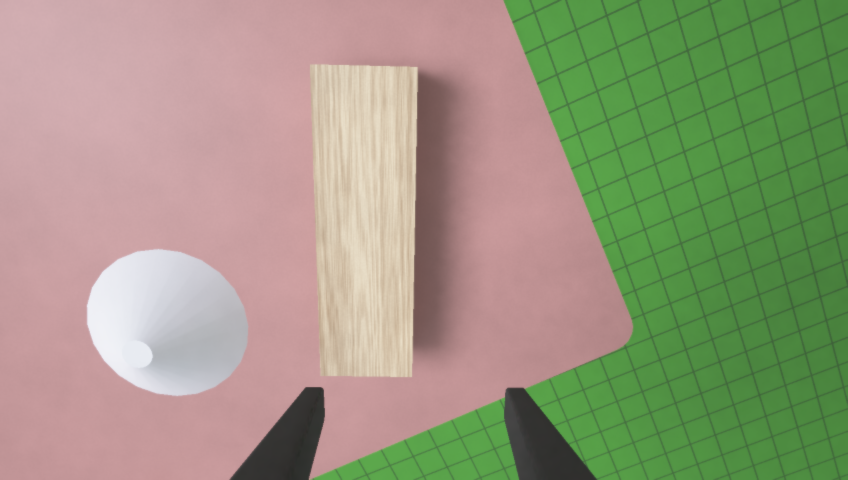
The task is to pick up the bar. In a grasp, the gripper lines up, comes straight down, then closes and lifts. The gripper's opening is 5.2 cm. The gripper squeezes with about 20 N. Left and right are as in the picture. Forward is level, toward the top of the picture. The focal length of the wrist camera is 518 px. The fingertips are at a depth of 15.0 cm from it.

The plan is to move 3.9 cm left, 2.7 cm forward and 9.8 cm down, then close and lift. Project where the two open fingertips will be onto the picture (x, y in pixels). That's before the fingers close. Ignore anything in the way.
(272, 228) and (386, 229)

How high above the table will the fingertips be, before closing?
1.3 cm

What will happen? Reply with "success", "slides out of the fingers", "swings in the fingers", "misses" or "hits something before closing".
hits something before closing

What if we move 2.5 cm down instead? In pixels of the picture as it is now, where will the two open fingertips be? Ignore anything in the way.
(337, 359) and (492, 360)

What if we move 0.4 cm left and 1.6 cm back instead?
(312, 449) and (487, 449)
